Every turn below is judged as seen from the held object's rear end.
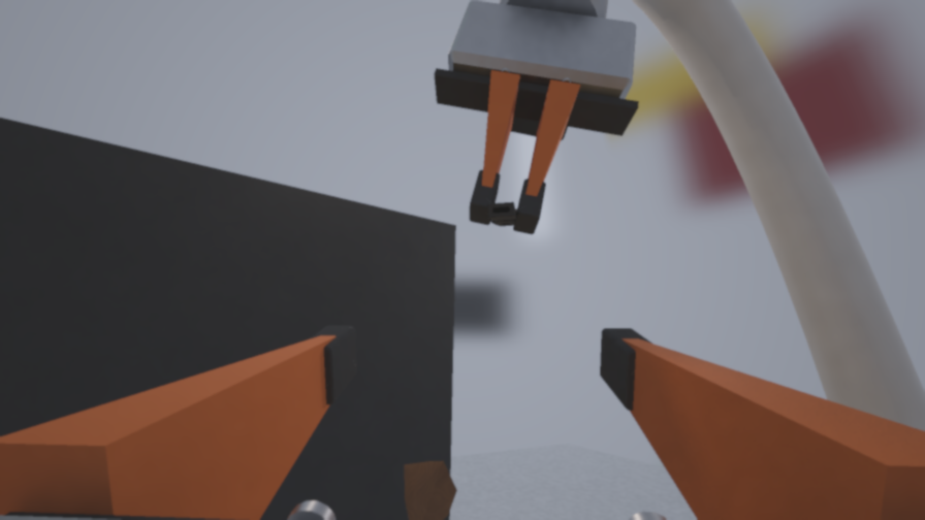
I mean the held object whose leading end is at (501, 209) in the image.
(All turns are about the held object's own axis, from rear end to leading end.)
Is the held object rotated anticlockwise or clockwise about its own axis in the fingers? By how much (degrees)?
clockwise, 15°
